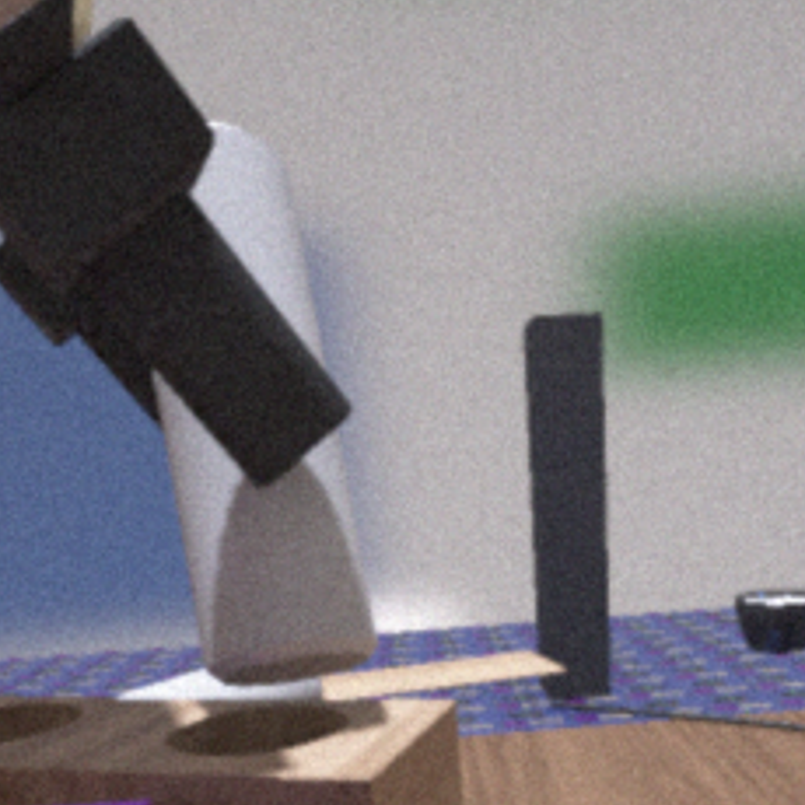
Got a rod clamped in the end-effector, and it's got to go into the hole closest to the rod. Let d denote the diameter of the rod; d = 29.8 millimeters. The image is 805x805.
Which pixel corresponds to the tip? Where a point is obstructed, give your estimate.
(296,670)

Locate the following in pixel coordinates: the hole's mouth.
(258,728)

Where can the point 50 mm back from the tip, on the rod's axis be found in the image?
(245,396)

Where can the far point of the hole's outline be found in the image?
(258,707)

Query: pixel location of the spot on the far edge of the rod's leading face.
(297,681)

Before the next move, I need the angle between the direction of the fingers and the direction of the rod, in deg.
41°

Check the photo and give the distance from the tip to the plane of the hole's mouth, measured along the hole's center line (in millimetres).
8 mm

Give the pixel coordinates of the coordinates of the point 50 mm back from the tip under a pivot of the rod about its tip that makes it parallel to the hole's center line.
(260,363)

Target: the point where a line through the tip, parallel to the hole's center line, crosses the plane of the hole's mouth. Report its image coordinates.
(301,716)

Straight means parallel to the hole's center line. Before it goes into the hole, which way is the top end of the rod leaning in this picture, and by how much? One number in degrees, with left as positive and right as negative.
3°

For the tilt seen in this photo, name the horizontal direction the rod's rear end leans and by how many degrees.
Left, 3°

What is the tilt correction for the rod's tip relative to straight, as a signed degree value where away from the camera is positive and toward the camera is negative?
+22°

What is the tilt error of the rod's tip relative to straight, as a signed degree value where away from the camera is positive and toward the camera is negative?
-22°

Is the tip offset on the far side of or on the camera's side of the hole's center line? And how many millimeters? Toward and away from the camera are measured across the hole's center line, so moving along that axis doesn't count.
Can't tell exactly from this view: somewhere between 0 mm and 11 mm to the far side. A closer look or another angle would help.

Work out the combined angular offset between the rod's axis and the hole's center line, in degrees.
22°
